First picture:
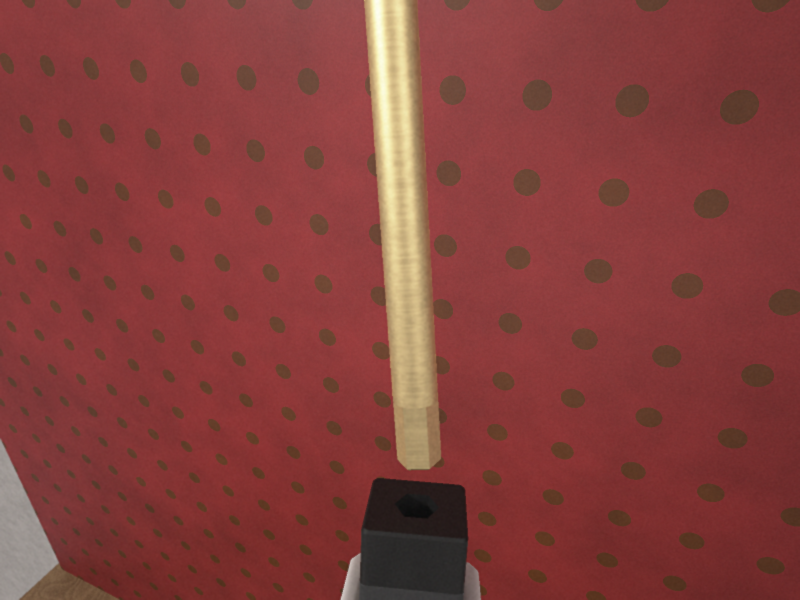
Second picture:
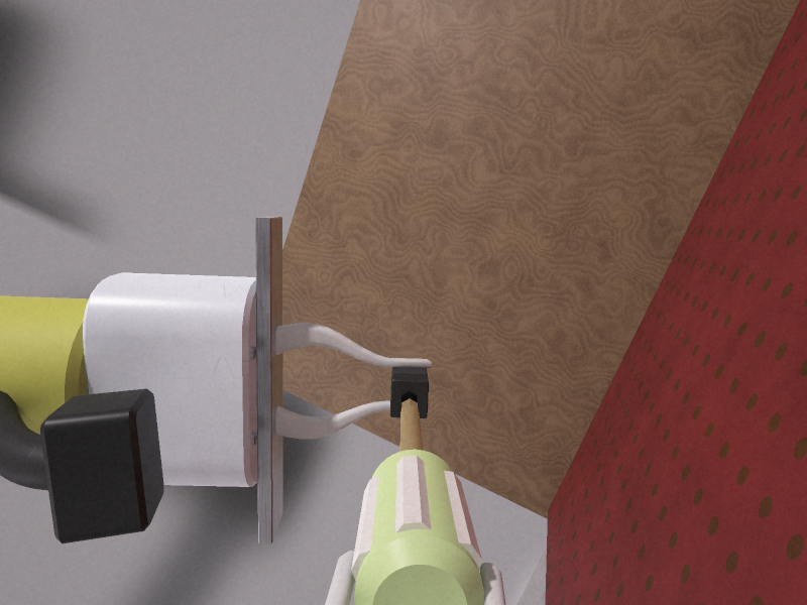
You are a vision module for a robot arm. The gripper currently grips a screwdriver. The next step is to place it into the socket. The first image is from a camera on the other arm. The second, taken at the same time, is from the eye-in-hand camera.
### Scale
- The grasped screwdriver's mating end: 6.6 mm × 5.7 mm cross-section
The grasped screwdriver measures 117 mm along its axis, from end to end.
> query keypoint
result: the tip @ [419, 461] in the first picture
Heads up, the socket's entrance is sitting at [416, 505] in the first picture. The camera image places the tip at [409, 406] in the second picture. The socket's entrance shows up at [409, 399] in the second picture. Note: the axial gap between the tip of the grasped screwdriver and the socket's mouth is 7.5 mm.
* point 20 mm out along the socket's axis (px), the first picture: [423, 383]
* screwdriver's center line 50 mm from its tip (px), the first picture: [397, 110]
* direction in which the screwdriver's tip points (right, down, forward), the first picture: [0.06, 0.97, 0.22]
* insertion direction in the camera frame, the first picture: [-0.04, 0.97, 0.23]
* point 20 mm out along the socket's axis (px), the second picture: [409, 420]
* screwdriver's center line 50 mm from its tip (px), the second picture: [411, 454]
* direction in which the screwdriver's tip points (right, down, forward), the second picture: [0.00, -0.07, 1.00]
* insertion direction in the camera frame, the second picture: [0.00, -0.18, 0.98]
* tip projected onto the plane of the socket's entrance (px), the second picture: [409, 399]
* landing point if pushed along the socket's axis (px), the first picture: [416, 505]
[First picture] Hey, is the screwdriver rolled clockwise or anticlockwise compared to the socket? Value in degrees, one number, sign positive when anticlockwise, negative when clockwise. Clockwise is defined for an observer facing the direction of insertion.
0
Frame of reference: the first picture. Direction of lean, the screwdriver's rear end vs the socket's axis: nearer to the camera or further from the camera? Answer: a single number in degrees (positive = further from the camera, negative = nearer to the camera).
0
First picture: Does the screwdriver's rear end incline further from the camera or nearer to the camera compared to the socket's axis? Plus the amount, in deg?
0°
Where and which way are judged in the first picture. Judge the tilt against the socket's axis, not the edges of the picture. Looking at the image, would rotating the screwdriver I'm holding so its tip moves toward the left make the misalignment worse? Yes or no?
No
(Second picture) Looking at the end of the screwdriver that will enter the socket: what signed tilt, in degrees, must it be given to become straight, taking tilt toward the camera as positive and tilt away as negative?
6°
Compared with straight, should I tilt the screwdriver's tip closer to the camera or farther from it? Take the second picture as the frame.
Closer to the camera.
